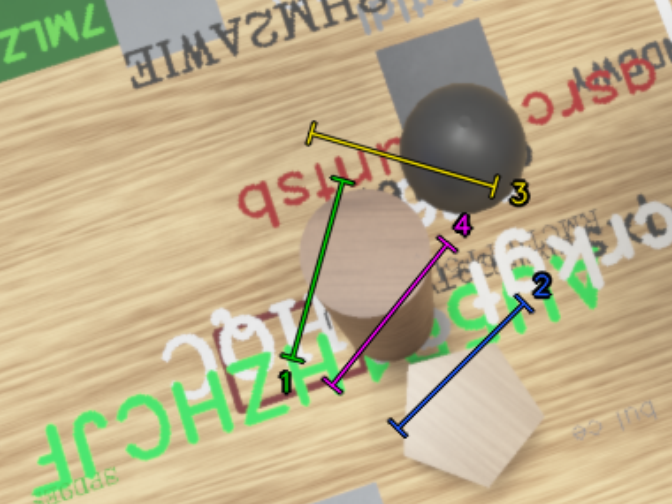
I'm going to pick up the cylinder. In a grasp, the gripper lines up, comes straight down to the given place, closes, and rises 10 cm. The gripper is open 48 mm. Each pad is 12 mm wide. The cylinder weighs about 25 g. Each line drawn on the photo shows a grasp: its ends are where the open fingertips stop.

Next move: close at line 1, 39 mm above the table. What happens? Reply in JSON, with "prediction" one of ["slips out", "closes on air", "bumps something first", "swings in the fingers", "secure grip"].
{"prediction": "slips out"}
